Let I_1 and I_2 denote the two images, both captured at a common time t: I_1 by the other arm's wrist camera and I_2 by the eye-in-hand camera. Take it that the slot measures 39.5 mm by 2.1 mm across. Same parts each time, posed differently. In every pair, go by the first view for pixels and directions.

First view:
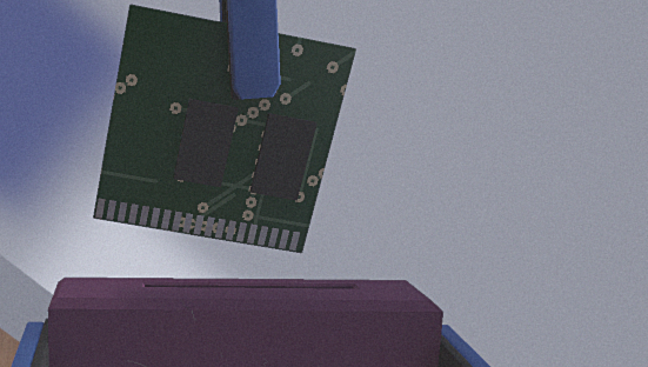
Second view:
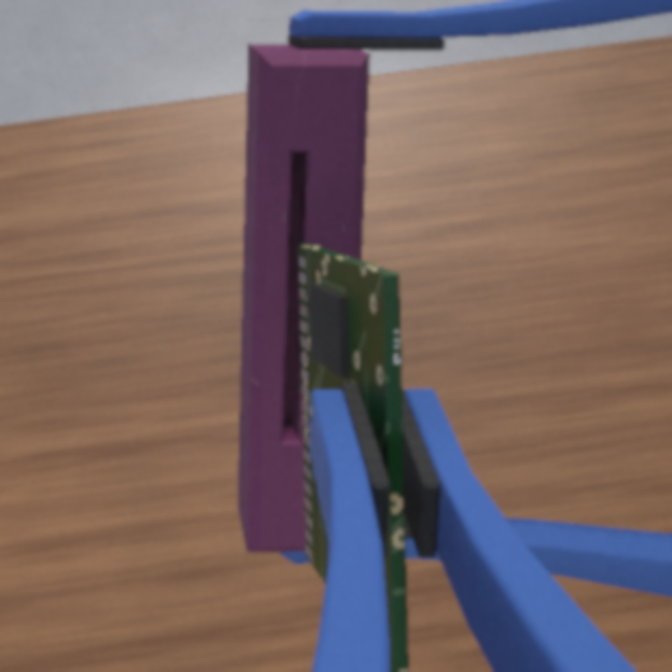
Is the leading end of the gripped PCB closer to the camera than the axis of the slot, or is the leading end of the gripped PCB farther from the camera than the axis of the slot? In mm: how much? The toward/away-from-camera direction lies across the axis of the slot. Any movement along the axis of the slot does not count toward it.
2.0 mm closer

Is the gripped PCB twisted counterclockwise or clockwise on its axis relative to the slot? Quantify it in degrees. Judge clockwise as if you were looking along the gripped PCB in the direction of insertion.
1° counterclockwise
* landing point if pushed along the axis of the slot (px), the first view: (196, 285)

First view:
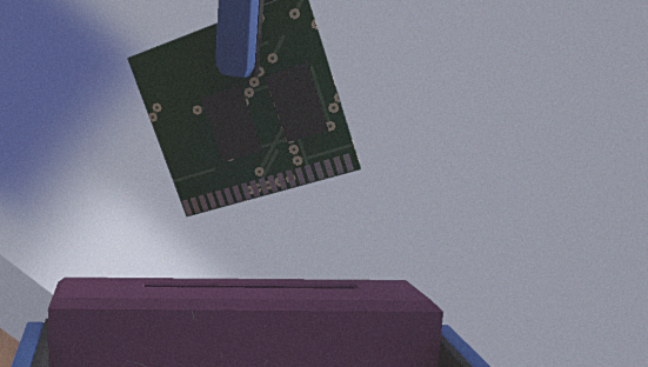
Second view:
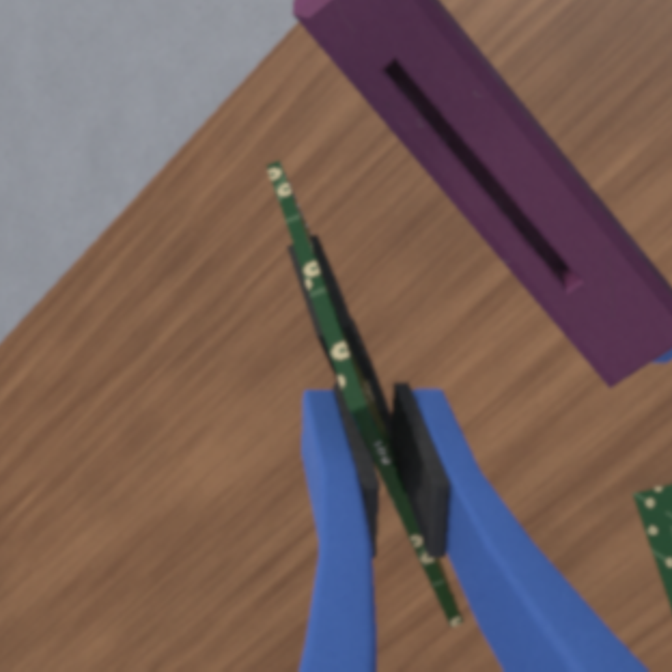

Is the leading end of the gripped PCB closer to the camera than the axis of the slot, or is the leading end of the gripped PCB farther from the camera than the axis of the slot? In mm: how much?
22.2 mm farther

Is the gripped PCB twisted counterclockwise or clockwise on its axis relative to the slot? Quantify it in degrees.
20° clockwise
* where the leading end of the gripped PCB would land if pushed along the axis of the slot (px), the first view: (266, 253)

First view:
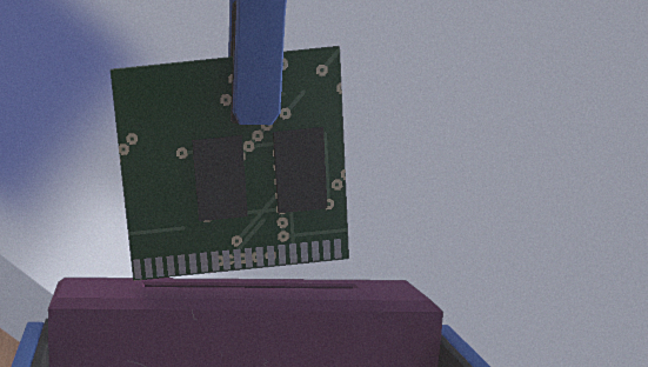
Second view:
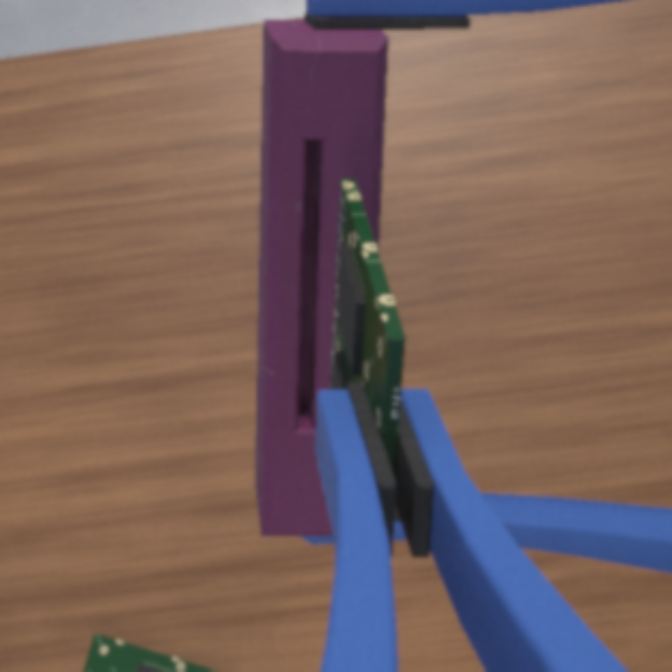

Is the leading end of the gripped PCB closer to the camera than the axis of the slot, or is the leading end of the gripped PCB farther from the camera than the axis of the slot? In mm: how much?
3.7 mm closer

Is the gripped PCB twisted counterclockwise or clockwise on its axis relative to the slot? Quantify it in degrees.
0°
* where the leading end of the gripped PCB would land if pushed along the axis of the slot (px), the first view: (239, 291)

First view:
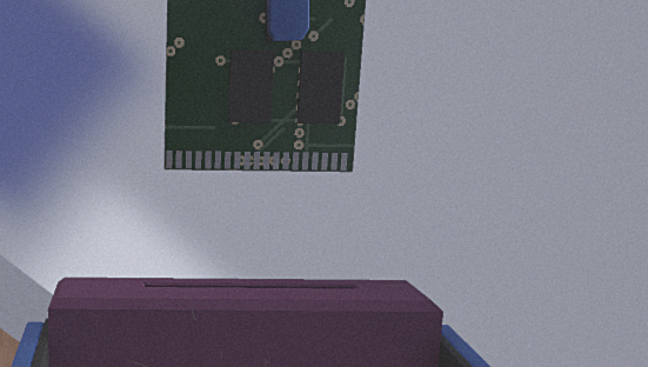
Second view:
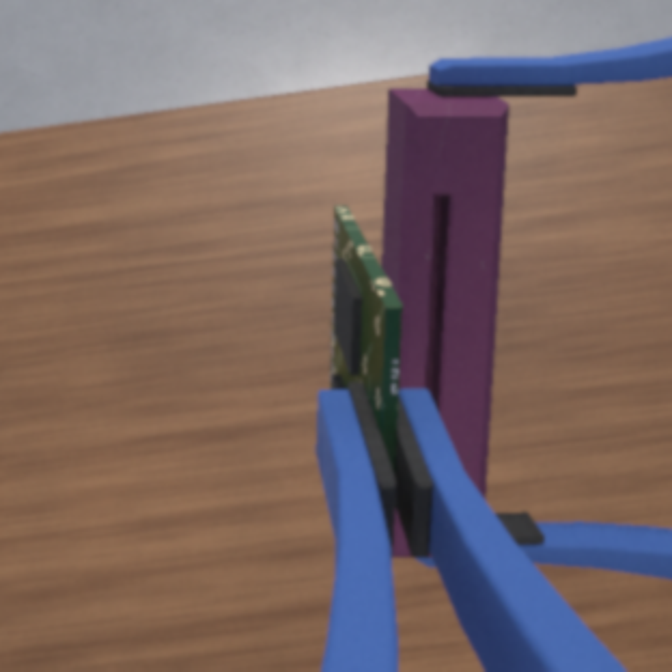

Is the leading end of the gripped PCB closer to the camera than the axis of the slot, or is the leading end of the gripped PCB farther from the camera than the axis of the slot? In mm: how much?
17.3 mm farther

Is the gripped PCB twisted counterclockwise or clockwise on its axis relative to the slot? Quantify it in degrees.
0°
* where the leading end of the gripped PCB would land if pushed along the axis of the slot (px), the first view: (253, 259)

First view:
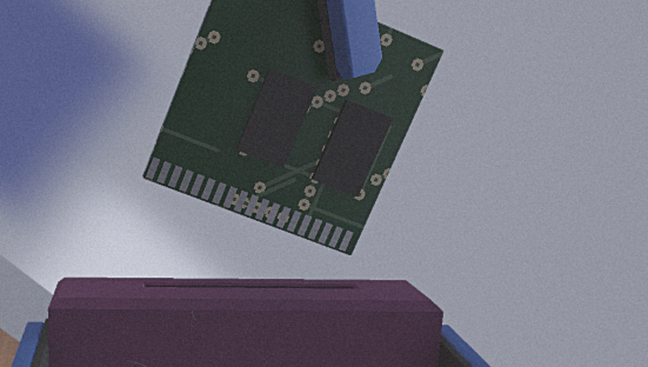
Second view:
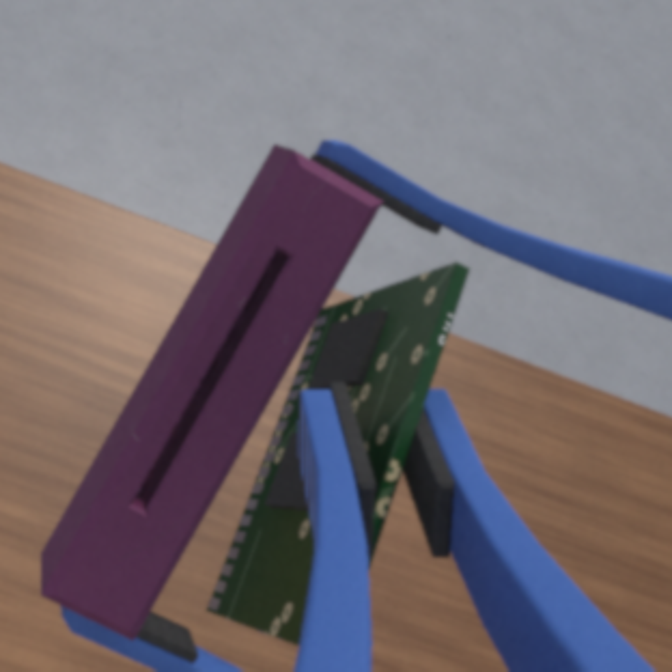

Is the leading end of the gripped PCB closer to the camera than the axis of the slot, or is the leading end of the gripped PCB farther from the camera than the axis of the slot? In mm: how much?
7.8 mm closer

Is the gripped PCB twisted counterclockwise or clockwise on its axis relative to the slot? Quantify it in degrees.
3° counterclockwise
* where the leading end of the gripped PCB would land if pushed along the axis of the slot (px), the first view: (244, 299)
